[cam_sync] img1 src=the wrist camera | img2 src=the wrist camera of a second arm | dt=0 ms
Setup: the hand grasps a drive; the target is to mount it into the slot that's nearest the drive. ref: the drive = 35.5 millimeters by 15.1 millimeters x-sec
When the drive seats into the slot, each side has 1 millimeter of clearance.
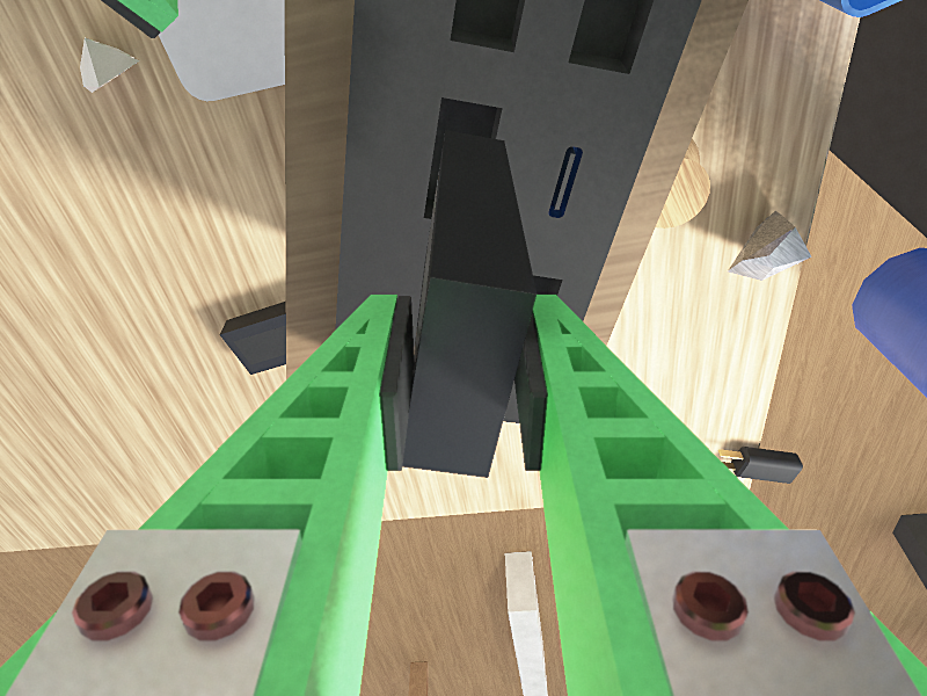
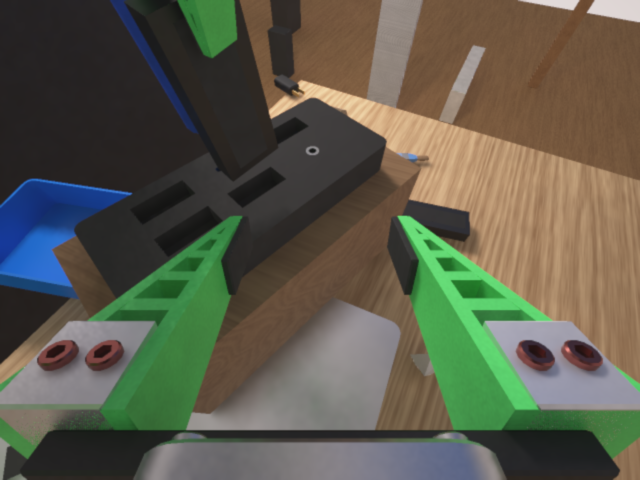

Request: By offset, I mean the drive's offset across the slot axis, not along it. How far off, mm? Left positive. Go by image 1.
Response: -1 mm

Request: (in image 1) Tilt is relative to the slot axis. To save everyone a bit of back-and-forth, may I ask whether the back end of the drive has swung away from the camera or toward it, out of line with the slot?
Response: Toward

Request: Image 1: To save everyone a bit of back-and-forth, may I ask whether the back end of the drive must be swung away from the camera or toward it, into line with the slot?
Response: Away

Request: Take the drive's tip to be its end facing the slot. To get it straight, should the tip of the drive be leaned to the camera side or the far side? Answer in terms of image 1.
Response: Lean it 7° to the camera side.

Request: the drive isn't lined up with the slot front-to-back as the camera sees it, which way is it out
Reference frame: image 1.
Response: forward, toward the camera

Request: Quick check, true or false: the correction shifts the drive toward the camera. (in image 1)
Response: False

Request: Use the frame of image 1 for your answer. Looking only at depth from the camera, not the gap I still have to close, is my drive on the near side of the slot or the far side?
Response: It's on the near side.

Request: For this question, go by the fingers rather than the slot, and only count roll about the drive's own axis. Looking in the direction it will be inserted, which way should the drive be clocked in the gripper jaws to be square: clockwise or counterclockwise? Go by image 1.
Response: Counterclockwise

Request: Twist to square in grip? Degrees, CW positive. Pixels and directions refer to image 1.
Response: -10°

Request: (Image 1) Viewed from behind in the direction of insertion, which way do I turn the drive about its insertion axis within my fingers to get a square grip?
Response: Anticlockwise
